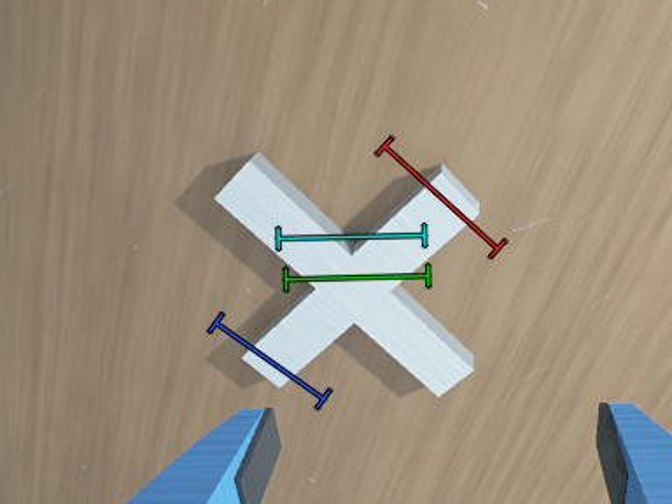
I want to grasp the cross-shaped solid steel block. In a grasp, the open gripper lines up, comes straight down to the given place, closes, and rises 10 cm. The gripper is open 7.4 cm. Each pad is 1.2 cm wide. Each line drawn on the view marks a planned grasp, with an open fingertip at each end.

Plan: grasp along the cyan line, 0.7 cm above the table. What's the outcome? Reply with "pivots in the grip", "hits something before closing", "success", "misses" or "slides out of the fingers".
hits something before closing
